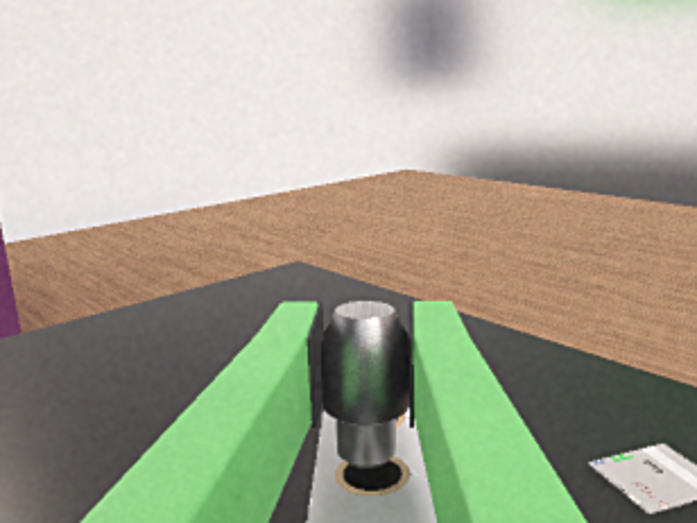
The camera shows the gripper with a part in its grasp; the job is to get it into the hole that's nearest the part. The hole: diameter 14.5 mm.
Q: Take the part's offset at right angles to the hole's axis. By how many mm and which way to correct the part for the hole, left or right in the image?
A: 1.4 mm right
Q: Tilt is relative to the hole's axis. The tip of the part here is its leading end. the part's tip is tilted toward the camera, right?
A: yes
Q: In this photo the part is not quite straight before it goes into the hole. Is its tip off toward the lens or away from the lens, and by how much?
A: Toward the lens, 2.8°
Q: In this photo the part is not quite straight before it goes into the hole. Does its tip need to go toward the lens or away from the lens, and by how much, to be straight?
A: Away from the lens, 2.8°
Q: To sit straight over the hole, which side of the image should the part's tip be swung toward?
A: Right
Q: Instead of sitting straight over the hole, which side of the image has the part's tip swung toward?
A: Left
